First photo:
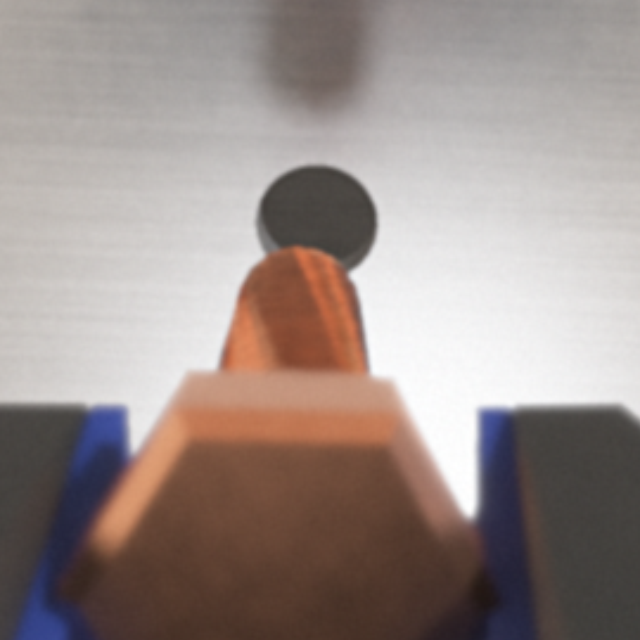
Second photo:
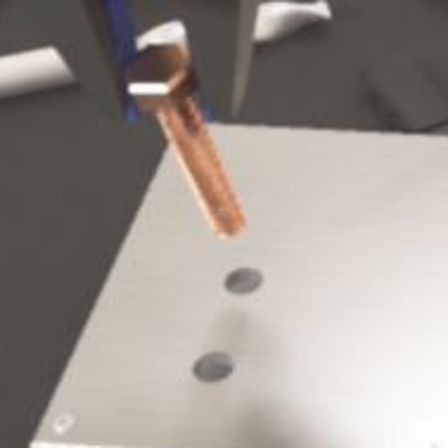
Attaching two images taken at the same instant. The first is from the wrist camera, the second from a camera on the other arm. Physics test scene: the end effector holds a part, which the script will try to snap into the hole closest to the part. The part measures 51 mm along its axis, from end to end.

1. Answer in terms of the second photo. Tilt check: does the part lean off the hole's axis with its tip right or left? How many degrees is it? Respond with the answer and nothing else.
6.6° right
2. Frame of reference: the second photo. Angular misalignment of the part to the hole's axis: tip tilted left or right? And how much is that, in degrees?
6.6° right
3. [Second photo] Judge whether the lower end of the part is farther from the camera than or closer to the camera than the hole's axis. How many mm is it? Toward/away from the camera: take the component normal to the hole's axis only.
1 mm closer
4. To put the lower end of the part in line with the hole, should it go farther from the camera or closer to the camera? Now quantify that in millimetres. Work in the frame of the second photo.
1 mm farther
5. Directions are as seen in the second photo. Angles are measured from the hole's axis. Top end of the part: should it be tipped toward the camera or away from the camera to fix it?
away
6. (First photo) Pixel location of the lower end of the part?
(298, 309)
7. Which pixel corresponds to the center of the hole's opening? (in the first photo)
(316, 223)
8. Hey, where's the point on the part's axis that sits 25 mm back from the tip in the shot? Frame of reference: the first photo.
(292, 408)
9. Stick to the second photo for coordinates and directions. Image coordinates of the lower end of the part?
(229, 224)
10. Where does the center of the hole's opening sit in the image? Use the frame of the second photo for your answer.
(243, 281)
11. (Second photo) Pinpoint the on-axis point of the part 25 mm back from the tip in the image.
(196, 151)
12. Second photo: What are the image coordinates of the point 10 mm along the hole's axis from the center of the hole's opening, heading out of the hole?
(236, 250)
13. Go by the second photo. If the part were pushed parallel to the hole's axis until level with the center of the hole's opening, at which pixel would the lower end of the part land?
(244, 283)
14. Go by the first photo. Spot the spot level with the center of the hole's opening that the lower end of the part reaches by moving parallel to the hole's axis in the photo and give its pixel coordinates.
(314, 216)
